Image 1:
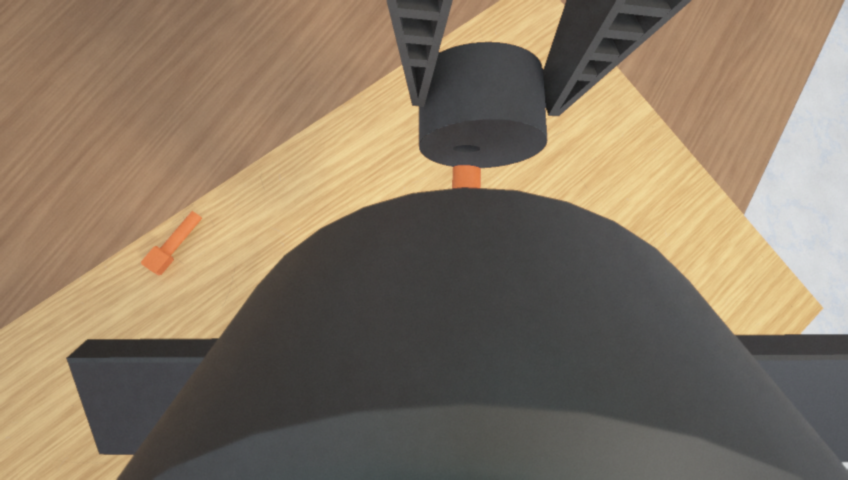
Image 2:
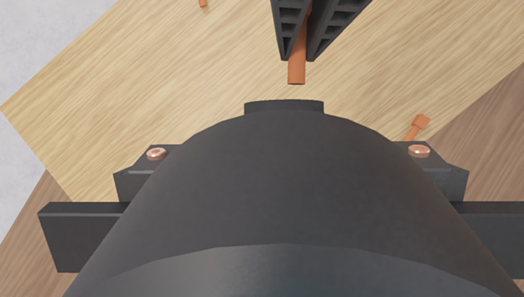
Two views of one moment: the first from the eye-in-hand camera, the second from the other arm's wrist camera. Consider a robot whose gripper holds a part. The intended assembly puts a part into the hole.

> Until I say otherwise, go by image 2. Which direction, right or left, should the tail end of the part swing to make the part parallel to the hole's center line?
left
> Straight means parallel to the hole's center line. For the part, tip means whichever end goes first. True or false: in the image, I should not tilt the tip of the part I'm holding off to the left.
True
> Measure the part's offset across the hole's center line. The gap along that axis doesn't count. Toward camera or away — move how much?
5.0 mm away from the camera.
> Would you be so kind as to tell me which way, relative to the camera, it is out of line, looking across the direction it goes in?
Toward the camera
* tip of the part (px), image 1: (466, 168)
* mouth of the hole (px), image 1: (466, 148)
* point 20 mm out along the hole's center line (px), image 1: (469, 219)
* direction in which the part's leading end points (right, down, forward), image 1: [0.03, -0.97, 0.24]
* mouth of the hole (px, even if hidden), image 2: (292, 103)
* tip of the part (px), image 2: (296, 84)
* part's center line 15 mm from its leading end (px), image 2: (297, 48)
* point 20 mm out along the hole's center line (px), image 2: (291, 57)
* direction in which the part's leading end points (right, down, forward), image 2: [-0.03, 1.00, 0.02]
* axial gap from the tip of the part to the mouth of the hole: 7.7 mm
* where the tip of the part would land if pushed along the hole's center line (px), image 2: (296, 102)
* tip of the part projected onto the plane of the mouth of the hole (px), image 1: (465, 141)
